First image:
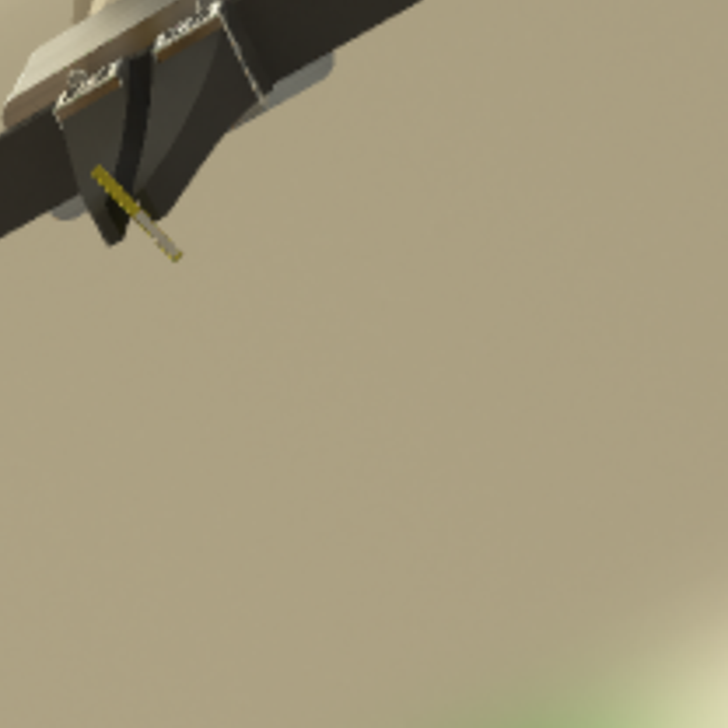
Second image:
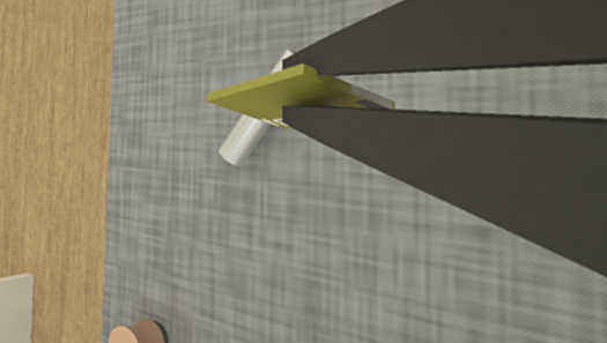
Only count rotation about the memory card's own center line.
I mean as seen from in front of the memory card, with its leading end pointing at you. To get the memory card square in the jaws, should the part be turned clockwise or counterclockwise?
Clockwise
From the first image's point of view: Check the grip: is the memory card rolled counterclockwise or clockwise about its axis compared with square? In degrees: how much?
18° counterclockwise
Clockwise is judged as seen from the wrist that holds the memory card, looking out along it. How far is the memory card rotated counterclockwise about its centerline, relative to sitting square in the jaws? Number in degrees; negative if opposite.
-18
